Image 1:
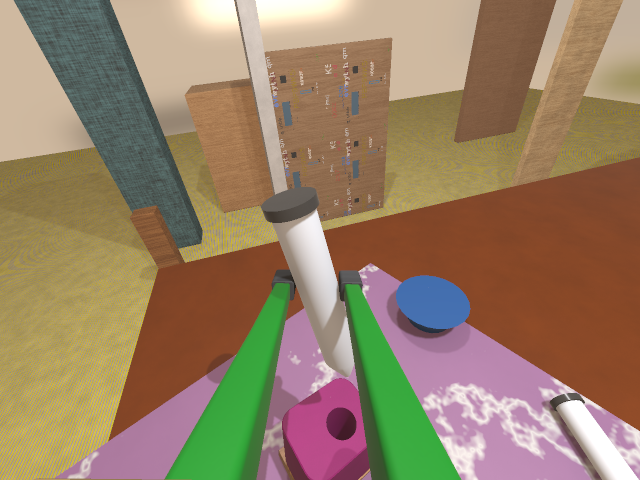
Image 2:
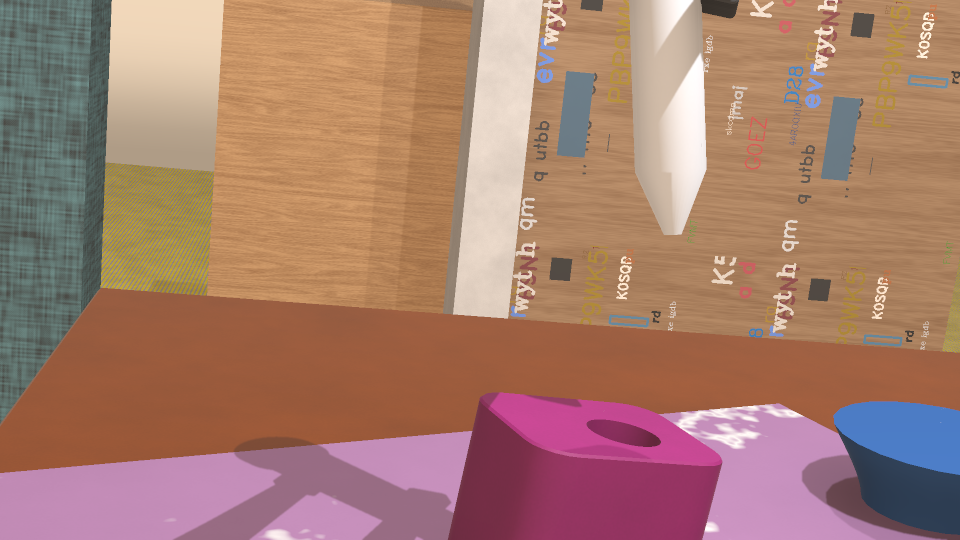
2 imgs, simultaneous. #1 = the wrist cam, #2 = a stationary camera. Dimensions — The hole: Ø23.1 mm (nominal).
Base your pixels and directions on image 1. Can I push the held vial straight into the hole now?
No. Tilt the held vial's rear end 16° to the right, pivoting on its leading end. Move the held vial 0.08 cm toward the viewer. Then slide it straight in.
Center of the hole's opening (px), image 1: [341, 423]
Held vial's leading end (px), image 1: [346, 373]
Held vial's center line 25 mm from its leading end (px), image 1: [338, 347]
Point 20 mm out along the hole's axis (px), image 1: [343, 409]
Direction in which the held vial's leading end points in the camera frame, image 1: [0.25, 0.84, 0.47]
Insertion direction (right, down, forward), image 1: [-0.02, 0.85, 0.53]
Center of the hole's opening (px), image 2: [623, 432]
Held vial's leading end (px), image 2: [672, 234]
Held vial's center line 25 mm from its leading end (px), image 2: [669, 149]
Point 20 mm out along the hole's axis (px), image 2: [639, 370]
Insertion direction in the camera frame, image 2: [-0.21, 0.96, 0.18]
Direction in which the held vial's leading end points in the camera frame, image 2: [0.04, 1.00, 0.08]
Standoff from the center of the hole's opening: 6.21 cm
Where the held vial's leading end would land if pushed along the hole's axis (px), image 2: [623, 432]
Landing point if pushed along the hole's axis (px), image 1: [341, 421]
